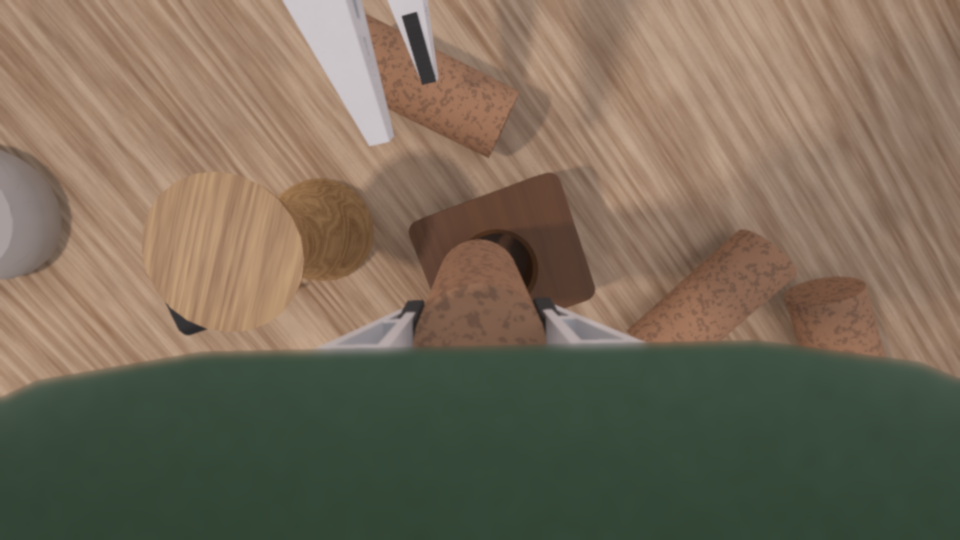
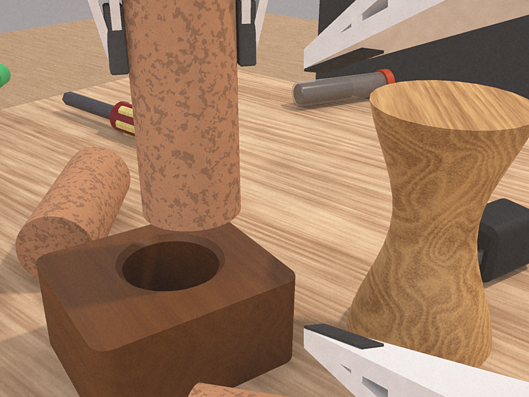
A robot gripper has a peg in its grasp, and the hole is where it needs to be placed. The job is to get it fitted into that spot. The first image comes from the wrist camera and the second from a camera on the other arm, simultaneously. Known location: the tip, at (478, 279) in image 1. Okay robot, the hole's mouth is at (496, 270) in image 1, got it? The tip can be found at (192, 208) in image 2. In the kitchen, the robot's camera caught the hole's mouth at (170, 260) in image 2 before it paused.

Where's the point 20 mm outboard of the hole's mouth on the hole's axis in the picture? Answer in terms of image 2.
(167, 205)

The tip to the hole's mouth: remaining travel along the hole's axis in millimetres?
18.0 mm

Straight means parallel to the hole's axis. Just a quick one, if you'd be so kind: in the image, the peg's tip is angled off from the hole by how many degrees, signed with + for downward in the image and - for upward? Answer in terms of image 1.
-2°

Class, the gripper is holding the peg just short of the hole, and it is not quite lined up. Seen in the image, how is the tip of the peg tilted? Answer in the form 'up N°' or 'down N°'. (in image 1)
up 2°

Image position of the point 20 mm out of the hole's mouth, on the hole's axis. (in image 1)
(498, 279)

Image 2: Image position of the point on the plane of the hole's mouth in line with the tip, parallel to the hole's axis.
(194, 257)

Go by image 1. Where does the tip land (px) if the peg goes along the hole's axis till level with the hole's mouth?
(478, 270)

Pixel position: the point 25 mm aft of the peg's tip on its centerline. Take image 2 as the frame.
(187, 134)

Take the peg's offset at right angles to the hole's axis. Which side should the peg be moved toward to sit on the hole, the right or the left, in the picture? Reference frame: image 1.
right

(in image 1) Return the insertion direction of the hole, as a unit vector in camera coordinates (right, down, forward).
[0.01, -0.18, 0.98]

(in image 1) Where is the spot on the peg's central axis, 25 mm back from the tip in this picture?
(478, 296)

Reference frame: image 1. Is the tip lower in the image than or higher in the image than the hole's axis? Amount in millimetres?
0.2 mm lower

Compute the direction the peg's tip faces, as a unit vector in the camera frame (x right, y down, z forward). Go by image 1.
[-0.01, -0.21, 0.98]

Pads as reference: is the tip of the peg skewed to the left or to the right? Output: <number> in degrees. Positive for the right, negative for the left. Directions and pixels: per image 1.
0

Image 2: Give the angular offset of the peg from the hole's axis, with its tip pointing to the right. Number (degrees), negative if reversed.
1

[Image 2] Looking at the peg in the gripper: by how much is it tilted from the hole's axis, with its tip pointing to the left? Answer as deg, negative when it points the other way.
-1
